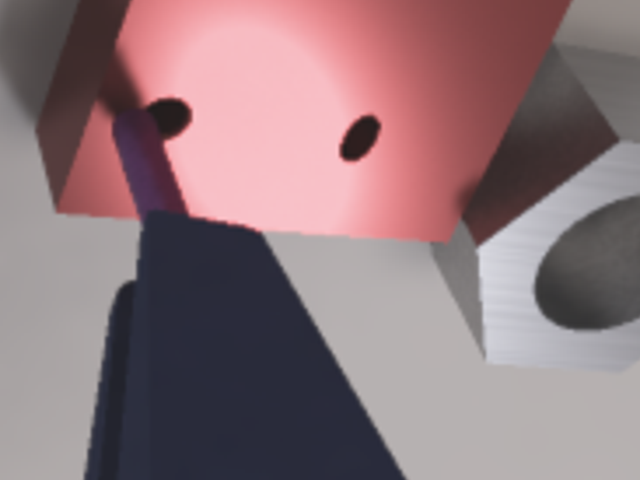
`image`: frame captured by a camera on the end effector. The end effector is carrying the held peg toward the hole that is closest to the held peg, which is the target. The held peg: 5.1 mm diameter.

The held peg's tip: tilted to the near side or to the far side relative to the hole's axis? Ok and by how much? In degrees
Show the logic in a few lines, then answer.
If it were straight, the held peg would be seen about 42° from end-on
It's seen about 34° from end-on
Its back end leans 42 - 34 = 8° to the near side, so its tip points to the far side
Final answer: far side, 8°
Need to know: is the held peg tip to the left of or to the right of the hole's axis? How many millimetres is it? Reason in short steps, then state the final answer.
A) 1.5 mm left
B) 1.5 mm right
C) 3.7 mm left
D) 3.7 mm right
Tip at (133, 128), hole at (165, 119)
Gap along the axis ≈ 2.0 mm
Pushed straight in, it lands at (129, 116)
Its miss has a component of 32.5 px left
Scale that way ≈ 8.86 px/mm
Offset = 32.5 / 8.86 = 3.7 mm
Final answer: C
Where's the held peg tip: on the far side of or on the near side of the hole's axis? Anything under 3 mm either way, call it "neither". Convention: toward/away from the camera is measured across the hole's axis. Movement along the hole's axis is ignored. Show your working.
Tip at (133, 128), hole at (165, 119)
Gap along the axis ≈ 2.0 mm
Pushed straight in, it lands at (129, 116)
Its miss has a component of 14.0 px to the near side
Scale that way ≈ 6.61 px/mm
Offset = 14.0 / 6.61 = 2.1 mm
Final answer: neither
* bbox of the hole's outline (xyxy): [142, 100, 187, 137]
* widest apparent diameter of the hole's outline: 47 px
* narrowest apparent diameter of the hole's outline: 35 px
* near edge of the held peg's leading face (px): (127, 110)
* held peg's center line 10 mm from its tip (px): (151, 178)
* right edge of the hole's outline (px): (187, 111)
